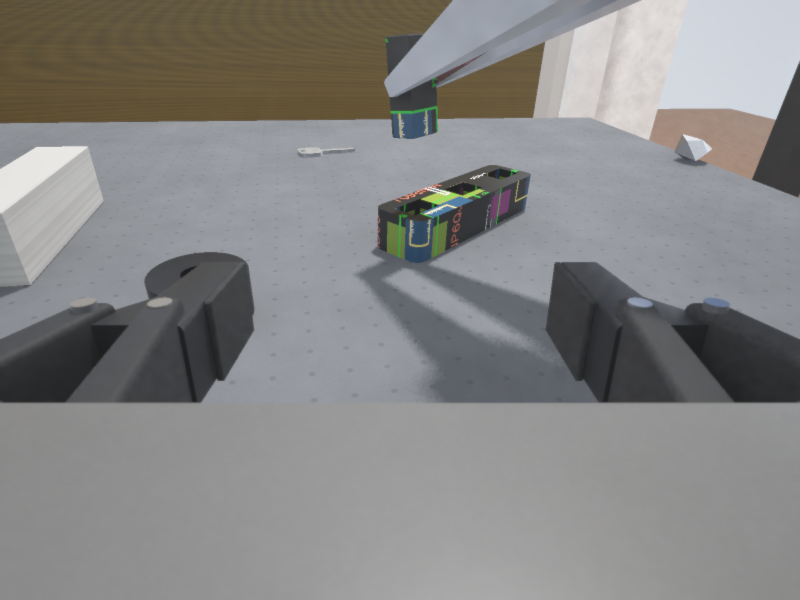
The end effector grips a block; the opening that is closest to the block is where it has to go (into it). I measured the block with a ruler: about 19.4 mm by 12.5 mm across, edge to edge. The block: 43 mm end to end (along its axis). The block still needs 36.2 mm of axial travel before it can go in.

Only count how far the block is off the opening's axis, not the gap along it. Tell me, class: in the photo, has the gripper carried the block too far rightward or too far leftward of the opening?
It has carried it too far leftward.
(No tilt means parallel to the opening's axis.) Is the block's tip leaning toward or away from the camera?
It's leaning toward the camera.
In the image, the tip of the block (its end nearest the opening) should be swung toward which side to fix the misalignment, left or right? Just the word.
left
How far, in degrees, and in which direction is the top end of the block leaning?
6° to the left
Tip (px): x=415, y=135
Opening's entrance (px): x=417, y=206
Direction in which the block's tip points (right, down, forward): [0.07, 0.89, 0.45]
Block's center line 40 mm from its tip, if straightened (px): x=419, y=41
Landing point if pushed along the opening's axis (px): x=412, y=207
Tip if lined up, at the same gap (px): x=421, y=134
